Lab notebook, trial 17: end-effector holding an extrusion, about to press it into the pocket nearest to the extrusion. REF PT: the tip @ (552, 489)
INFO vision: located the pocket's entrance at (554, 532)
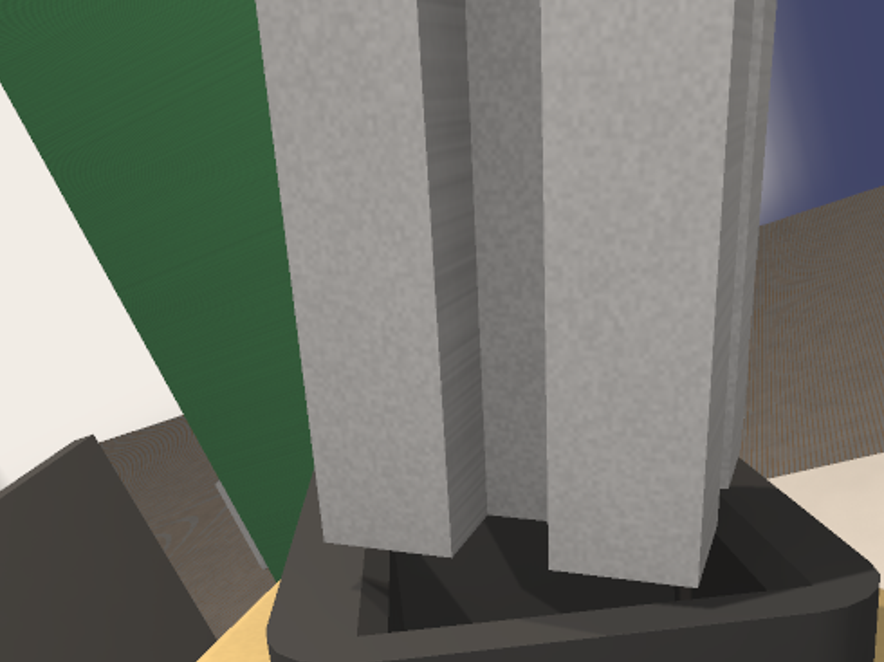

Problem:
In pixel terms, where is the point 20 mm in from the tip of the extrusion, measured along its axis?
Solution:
(550, 260)
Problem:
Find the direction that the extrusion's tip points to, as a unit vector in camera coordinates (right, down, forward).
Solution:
[0.03, 0.90, 0.43]
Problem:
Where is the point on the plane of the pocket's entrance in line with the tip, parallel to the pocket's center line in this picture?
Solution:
(555, 531)
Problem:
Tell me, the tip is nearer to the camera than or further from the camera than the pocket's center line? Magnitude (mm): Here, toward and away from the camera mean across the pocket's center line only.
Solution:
0.1 mm further
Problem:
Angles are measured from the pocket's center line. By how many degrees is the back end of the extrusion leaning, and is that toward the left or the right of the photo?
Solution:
2.4°, toward the right.
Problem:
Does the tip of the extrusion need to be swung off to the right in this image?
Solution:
Yes.
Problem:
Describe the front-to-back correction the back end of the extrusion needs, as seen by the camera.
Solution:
Leaning away from the camera
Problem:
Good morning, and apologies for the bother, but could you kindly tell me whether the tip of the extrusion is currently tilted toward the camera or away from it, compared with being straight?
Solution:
Away
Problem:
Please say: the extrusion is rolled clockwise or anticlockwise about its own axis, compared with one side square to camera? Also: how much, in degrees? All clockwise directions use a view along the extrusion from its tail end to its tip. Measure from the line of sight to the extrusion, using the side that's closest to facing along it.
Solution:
16.0° clockwise
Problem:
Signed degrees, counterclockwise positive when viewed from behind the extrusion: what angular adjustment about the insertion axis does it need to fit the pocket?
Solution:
+24.6
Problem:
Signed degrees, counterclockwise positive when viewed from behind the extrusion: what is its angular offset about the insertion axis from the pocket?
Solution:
-24.6
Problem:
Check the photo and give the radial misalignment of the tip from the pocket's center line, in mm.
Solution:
0.2
